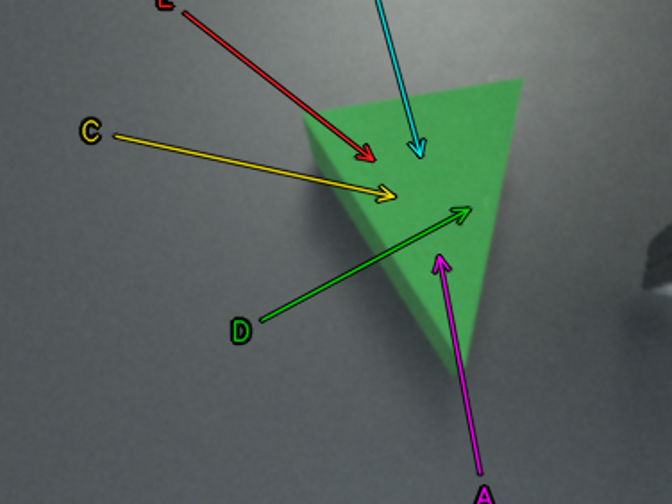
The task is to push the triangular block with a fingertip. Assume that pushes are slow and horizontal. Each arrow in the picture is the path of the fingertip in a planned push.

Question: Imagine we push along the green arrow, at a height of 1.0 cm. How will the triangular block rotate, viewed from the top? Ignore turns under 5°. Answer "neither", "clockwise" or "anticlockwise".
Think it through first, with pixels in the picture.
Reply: The push goes from [261, 320] to [468, 209].
In the picture, it goes mostly right.
The center of mass is at [425, 201]. Projected to the push's height, it's at [424, 207].
The push's line passes below the center of mass.
Pushing right, below the center of mass, turns it counterclockwise.
Answer: anticlockwise
